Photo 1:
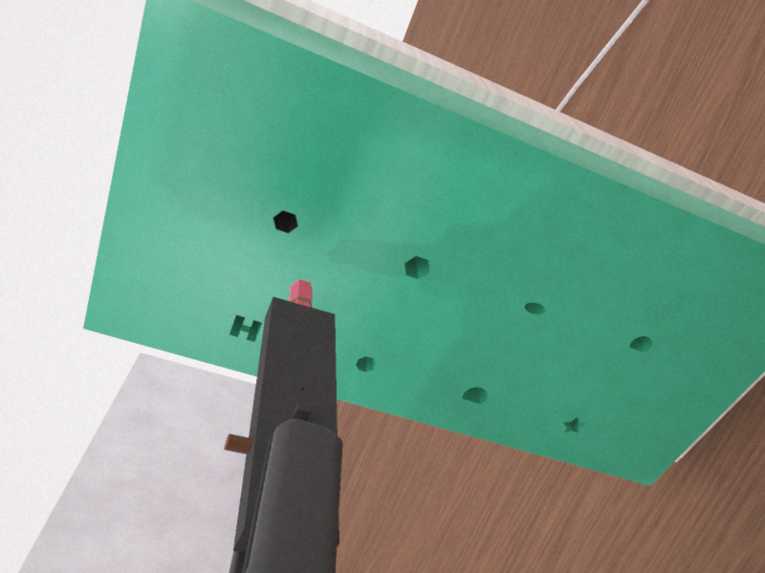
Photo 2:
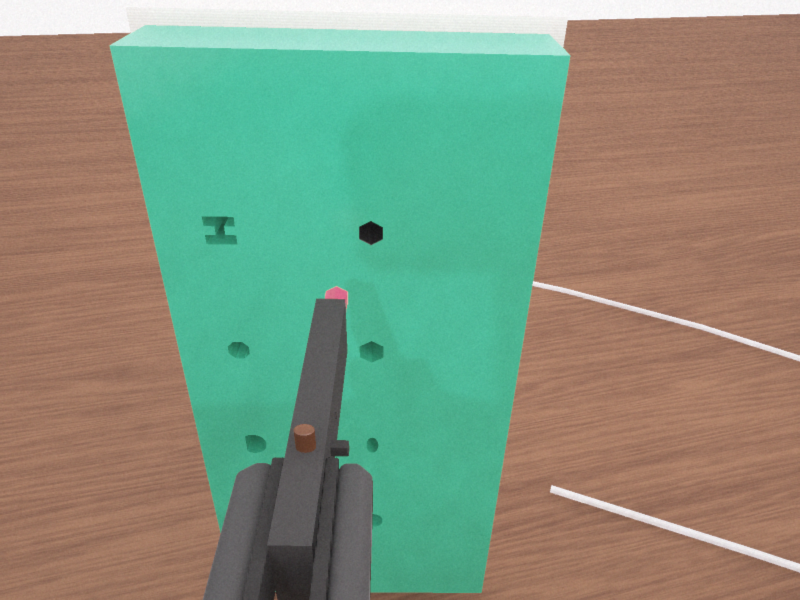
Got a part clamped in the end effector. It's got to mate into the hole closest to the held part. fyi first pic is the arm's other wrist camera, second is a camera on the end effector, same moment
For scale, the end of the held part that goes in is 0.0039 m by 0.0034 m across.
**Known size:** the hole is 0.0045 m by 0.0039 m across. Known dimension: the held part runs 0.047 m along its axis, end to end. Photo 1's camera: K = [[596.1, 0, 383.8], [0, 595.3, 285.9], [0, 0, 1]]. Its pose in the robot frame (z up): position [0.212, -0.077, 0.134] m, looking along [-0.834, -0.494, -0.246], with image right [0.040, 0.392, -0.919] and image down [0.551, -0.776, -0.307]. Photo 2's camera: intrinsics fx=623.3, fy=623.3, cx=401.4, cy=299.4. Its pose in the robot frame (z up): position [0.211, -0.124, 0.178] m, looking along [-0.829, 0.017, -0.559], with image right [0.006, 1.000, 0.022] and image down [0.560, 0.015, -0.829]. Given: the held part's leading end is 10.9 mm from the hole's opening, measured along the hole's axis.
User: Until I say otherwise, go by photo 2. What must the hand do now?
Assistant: Swing the part's back end 3° to the near side, pivoting on its tip. Move the part 4.4 mm right and 6.2 mm to the near side. Then push it straight in.
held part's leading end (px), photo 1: (301, 287)
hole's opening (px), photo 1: (285, 222)
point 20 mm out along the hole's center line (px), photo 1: (272, 283)
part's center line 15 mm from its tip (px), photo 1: (298, 345)
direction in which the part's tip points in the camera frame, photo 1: [-0.08, -0.58, 0.81]
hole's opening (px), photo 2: (370, 233)
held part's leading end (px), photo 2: (337, 295)
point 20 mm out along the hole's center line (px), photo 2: (366, 298)
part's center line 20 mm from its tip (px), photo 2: (323, 383)
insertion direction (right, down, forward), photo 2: [-0.01, -0.56, 0.83]
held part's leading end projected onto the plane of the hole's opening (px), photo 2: (342, 261)
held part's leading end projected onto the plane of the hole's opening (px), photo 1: (306, 255)
